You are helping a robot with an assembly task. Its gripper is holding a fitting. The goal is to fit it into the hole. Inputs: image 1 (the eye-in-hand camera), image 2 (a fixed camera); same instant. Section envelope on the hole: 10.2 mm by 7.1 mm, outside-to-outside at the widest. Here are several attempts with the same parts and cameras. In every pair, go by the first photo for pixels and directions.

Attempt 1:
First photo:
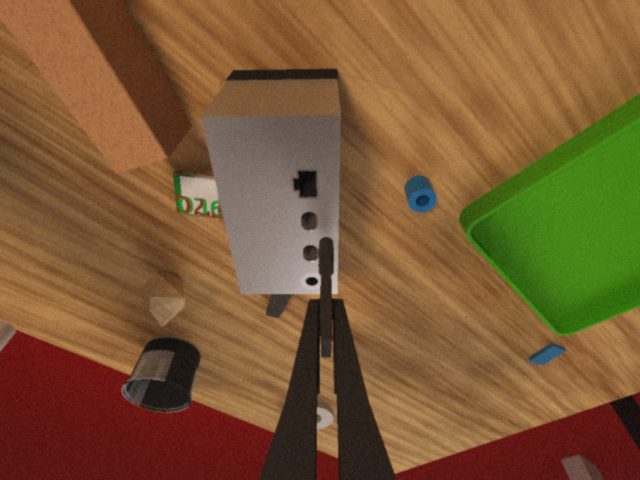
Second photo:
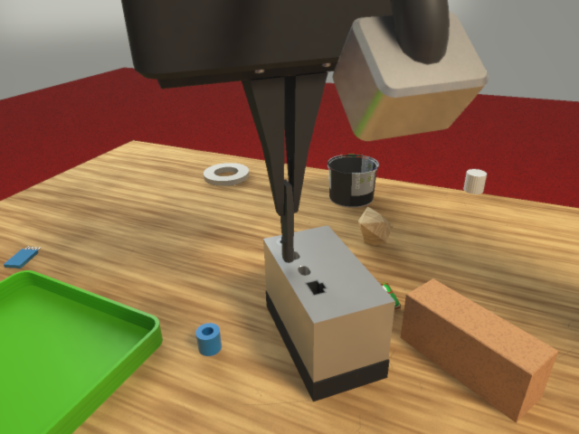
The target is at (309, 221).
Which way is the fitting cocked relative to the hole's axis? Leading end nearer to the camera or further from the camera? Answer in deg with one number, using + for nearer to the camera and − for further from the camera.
0
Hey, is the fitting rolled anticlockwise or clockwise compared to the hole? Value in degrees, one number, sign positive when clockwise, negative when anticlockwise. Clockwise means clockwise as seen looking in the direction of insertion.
0

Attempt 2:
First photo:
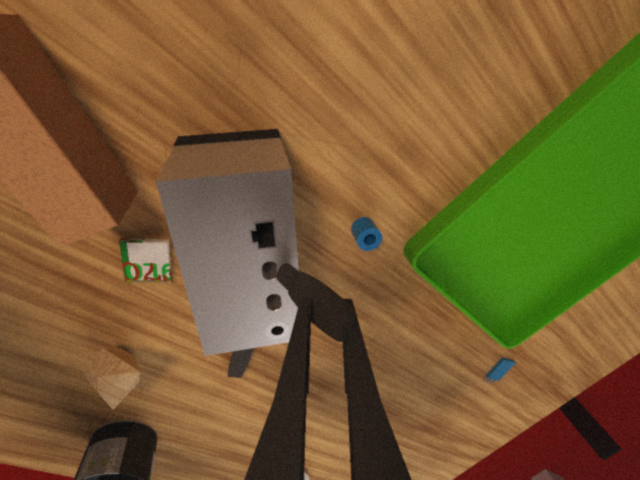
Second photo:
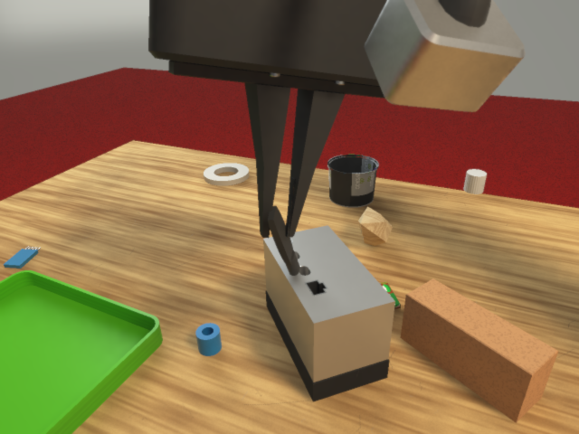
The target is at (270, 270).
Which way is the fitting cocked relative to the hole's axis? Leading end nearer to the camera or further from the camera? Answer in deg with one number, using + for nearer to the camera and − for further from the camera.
-12
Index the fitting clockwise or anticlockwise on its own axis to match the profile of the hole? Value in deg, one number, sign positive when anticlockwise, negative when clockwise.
31

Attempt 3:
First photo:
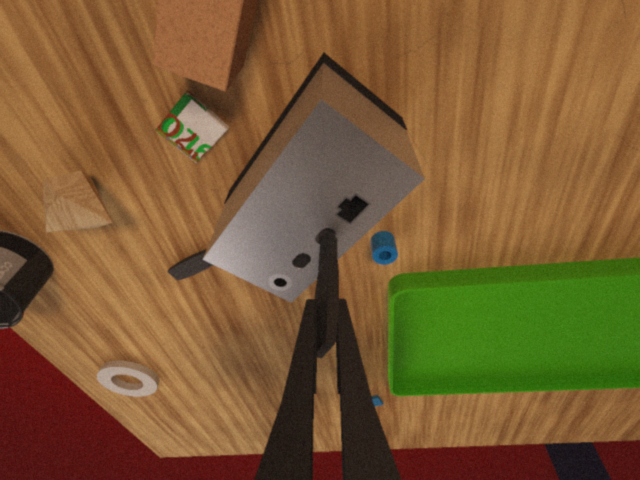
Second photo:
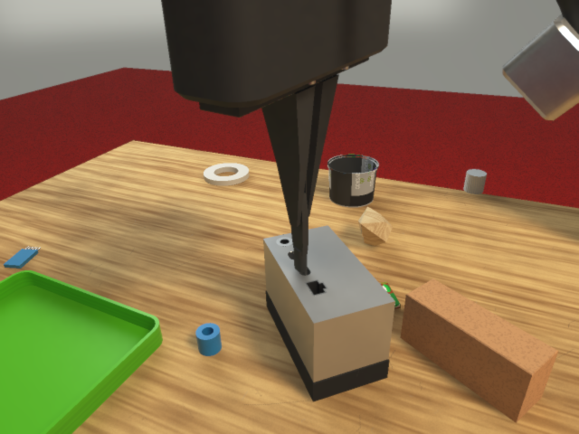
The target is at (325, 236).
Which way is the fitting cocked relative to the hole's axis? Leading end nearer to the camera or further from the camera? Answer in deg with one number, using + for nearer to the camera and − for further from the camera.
2
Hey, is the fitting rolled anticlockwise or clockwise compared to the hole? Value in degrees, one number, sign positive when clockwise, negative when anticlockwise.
-12

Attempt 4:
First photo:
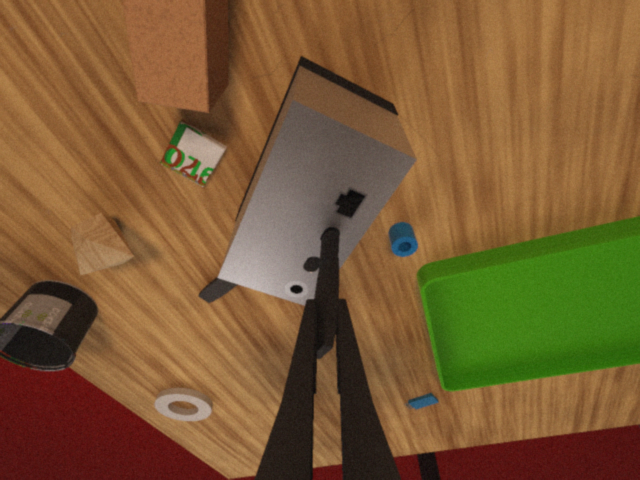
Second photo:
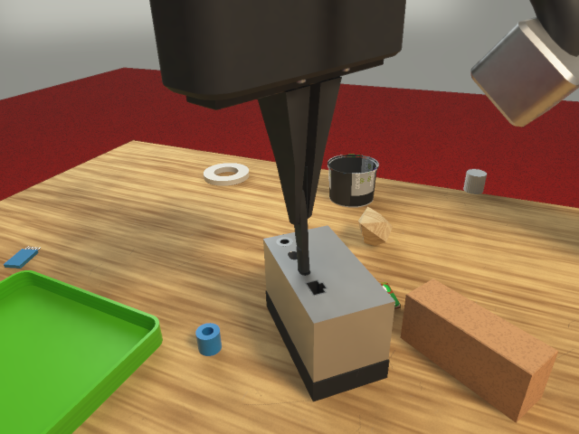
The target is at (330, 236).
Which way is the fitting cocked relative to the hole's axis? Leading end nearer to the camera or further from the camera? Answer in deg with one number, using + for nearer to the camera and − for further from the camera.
8
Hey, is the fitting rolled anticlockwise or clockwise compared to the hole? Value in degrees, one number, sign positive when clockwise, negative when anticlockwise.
0
